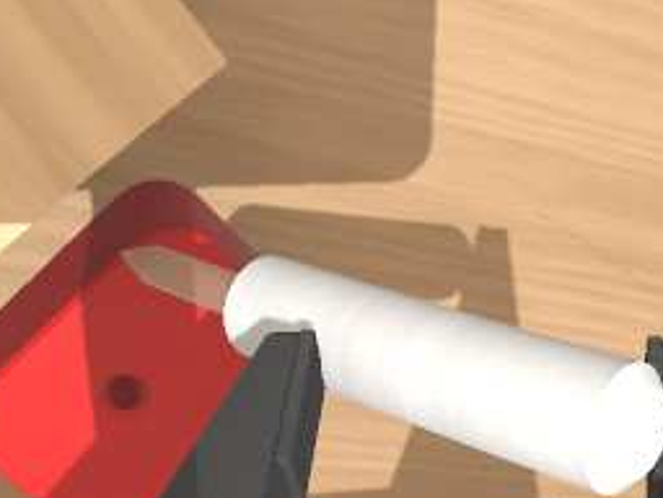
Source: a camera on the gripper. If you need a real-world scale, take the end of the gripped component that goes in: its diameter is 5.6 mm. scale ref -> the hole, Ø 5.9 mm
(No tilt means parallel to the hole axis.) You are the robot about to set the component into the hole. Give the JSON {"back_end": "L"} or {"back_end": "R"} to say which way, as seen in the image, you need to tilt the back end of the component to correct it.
{"back_end": "L"}

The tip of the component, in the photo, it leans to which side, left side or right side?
left

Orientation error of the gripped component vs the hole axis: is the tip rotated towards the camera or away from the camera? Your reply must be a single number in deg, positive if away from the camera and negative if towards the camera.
2

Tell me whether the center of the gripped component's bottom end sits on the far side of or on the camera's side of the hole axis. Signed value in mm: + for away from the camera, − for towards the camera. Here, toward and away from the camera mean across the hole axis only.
-24
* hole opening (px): [125, 395]
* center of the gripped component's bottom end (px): [123, 253]
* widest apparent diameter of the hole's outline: 38 px
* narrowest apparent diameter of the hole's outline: 34 px
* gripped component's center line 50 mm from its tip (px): [354, 339]
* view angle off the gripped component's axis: 34°
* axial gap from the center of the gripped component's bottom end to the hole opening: 1 mm
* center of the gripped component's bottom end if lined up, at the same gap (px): [125, 399]
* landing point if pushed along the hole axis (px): [122, 250]
